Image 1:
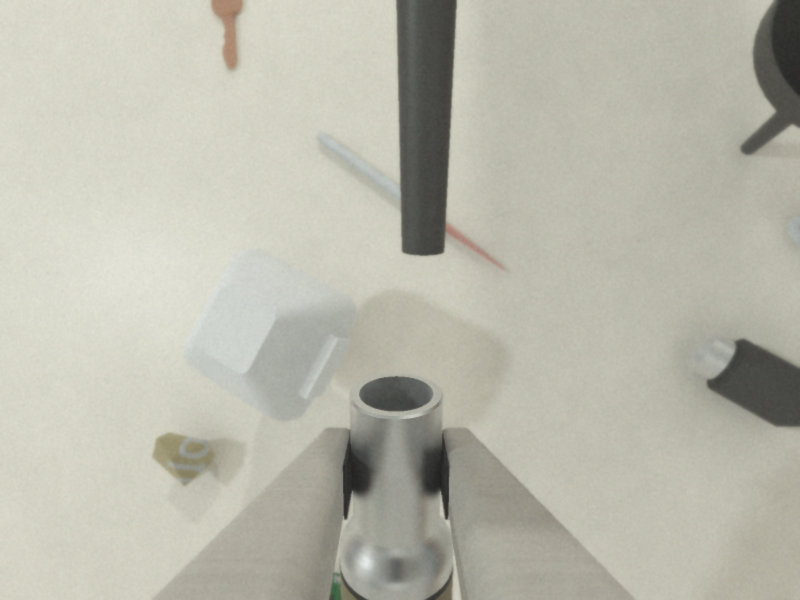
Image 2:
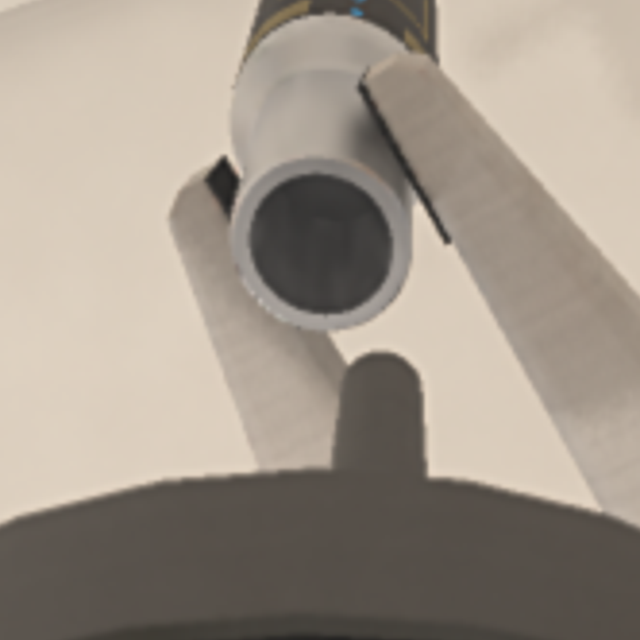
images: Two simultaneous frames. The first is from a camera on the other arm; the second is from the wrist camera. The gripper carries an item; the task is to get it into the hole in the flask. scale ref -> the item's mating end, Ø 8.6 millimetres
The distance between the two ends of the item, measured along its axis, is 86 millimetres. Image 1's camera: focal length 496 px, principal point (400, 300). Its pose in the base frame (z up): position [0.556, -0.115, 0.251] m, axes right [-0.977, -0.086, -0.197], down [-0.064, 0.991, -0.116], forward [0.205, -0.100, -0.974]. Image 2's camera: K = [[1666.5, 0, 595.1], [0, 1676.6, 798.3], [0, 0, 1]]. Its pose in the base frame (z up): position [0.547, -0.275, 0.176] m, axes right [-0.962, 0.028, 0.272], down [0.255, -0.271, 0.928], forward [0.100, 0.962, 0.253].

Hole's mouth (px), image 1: (396, 392)
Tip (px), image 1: (423, 251)
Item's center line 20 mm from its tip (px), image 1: (424, 117)
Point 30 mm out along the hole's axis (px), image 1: (395, 231)
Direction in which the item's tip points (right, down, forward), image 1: [0.00, 0.95, 0.30]
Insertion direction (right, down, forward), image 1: [0.00, 0.95, 0.30]
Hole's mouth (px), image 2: (321, 246)
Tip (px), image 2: (382, 389)
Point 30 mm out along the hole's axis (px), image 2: (305, 379)
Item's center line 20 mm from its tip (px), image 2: (377, 504)
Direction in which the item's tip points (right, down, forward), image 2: [-0.08, -0.62, 0.78]
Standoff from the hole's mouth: 28 mm
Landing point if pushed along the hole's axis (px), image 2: (386, 266)
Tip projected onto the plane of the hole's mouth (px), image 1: (420, 405)
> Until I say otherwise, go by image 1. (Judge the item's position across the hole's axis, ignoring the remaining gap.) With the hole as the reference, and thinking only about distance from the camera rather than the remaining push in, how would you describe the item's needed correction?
Further from the camera
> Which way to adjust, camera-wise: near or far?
Far.
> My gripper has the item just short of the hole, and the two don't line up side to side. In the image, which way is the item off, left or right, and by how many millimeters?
Right, 4 mm
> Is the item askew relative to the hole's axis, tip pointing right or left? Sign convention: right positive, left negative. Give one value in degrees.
0
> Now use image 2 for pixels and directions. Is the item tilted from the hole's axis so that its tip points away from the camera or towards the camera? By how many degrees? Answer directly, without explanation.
0°
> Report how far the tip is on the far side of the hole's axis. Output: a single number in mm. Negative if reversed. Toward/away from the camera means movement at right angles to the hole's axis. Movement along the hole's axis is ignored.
1
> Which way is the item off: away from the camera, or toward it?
away
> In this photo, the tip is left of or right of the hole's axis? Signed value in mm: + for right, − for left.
6
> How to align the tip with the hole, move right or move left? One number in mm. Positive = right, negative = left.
-6
